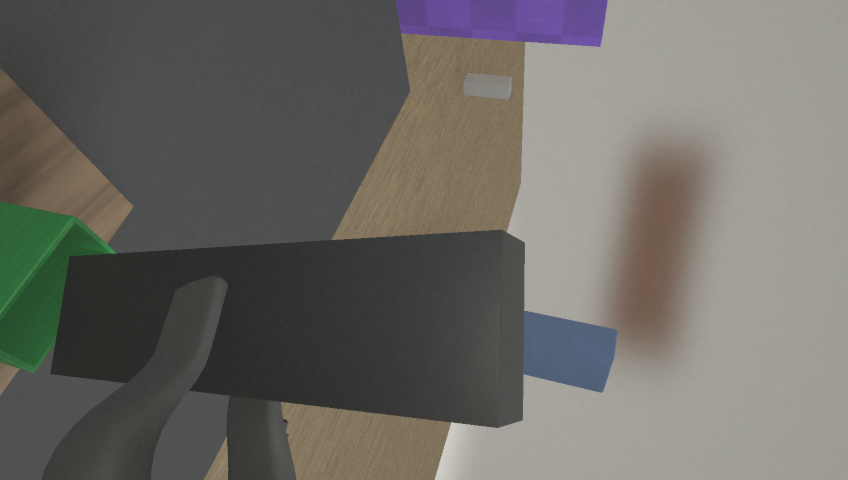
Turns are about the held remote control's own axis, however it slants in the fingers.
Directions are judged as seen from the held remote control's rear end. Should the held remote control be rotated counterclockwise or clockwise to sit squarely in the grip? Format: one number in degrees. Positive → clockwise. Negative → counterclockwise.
+24
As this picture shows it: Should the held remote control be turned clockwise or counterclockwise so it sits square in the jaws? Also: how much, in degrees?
clockwise, 24 degrees
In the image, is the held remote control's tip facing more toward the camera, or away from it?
away
